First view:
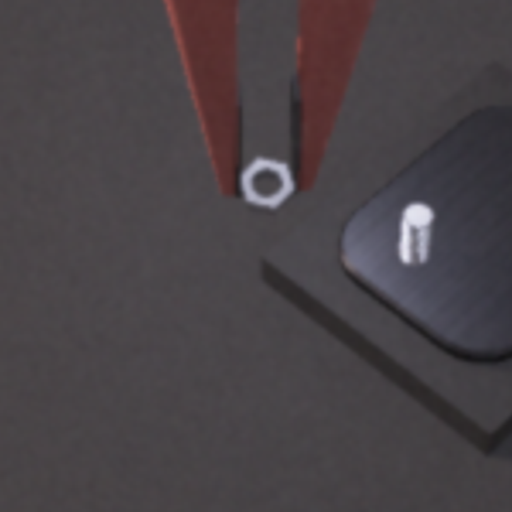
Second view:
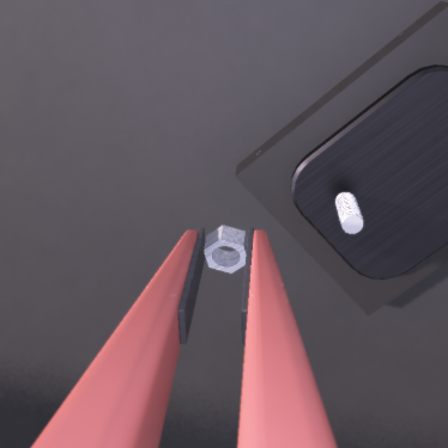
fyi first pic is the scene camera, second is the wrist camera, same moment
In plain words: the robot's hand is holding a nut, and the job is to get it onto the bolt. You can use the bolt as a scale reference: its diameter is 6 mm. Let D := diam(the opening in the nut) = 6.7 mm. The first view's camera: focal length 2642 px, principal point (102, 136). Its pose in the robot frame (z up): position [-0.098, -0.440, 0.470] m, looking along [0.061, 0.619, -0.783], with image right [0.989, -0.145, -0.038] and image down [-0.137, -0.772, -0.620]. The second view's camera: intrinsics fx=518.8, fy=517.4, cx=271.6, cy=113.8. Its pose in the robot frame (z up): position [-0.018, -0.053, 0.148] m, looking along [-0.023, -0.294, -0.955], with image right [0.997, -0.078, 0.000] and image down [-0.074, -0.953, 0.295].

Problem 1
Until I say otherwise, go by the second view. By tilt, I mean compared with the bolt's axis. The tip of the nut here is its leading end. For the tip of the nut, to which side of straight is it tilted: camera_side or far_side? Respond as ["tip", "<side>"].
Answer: ["tip", "camera_side"]

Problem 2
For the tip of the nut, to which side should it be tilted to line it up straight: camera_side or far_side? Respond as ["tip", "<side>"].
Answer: ["tip", "far_side"]

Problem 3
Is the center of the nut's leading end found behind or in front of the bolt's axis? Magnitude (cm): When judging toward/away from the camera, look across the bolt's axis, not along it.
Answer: 0.37 cm in front
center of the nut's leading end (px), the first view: (266, 193)
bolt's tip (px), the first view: (418, 215)
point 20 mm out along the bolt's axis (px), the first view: (423, 156)
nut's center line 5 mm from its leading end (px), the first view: (266, 183)
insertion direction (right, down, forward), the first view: [0.04, 0.62, 0.78]
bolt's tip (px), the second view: (352, 224)
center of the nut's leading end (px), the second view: (228, 241)
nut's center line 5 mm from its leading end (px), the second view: (226, 256)
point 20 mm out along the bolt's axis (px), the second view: (365, 268)
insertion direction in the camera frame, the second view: [0.00, -0.30, 0.96]
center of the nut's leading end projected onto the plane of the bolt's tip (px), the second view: (231, 220)
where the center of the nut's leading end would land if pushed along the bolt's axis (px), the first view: (266, 222)
